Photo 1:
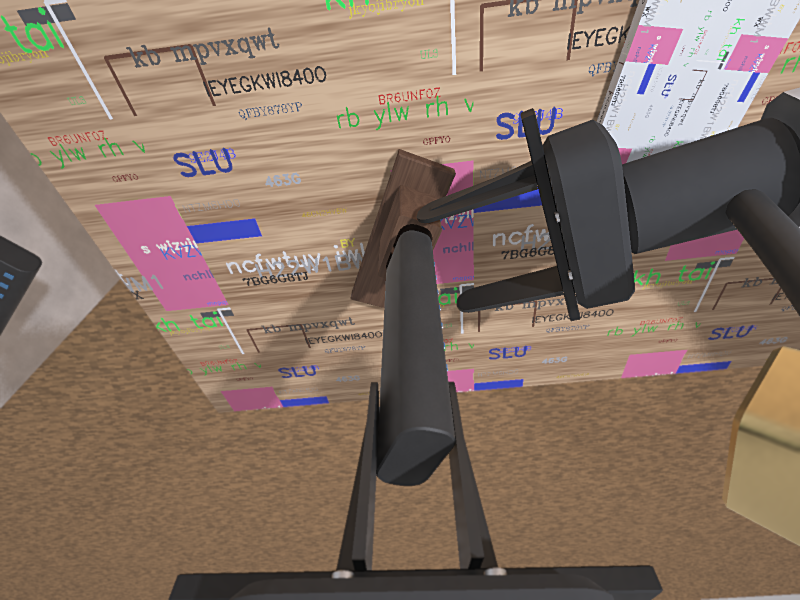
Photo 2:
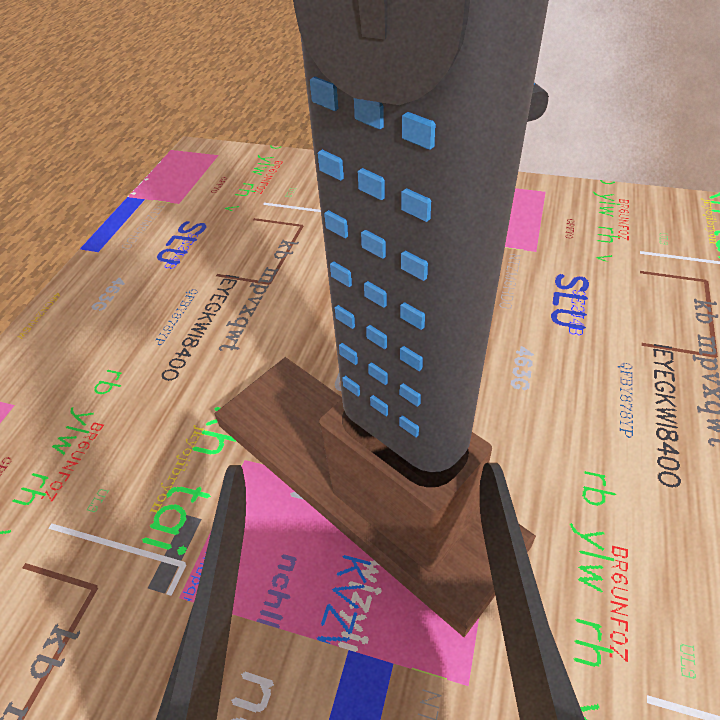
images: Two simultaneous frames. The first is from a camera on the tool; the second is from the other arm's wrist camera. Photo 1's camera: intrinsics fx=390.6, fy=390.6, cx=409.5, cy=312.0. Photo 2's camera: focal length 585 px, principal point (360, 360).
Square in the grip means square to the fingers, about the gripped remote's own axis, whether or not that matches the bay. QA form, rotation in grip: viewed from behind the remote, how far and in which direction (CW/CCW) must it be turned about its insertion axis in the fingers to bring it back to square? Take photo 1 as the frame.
19° CCW
